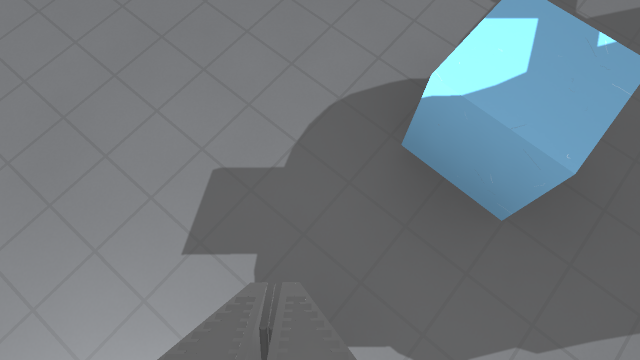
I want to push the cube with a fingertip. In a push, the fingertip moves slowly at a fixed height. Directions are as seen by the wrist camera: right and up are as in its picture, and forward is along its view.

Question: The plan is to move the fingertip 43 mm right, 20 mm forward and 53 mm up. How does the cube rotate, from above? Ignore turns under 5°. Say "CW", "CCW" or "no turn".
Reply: CW

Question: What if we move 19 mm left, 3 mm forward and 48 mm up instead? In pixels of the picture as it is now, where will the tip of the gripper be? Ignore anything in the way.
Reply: (198, 104)

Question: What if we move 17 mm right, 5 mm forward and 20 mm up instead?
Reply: (347, 218)
